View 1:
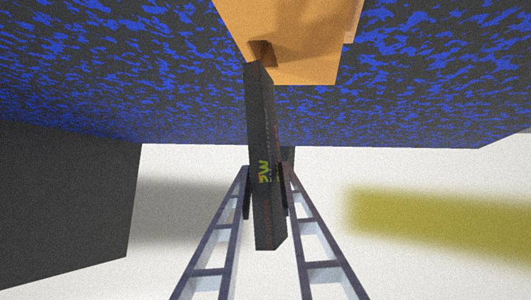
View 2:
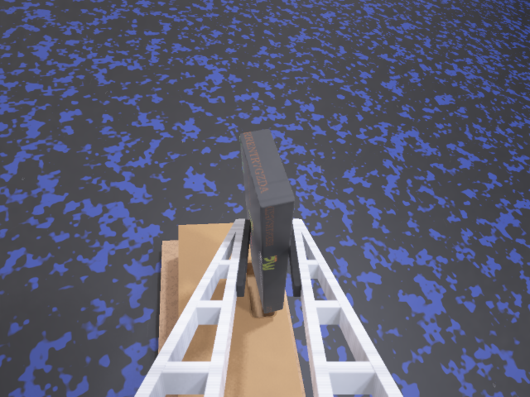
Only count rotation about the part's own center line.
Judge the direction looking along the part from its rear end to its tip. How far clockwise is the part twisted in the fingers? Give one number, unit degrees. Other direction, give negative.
-14.2
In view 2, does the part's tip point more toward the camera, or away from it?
away
